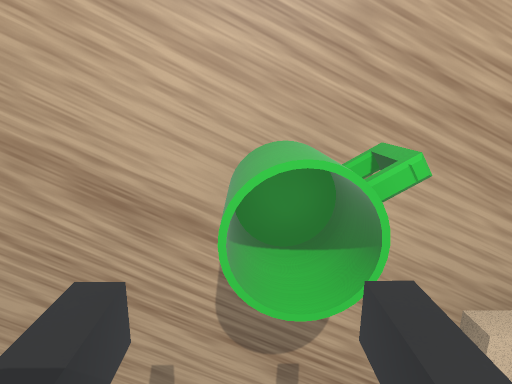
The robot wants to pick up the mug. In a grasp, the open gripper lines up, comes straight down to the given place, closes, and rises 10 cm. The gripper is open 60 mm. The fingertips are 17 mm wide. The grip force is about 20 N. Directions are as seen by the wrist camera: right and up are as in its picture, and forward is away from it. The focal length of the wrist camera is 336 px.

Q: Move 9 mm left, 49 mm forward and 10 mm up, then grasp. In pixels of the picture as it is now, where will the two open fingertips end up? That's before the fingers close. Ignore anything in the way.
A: (153, 244) and (302, 243)

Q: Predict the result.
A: The fingers miss it, and close on air.

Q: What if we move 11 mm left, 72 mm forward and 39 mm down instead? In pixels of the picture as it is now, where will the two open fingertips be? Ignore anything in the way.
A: (164, 340) and (291, 339)

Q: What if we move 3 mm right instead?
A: (139, 312) and (372, 311)
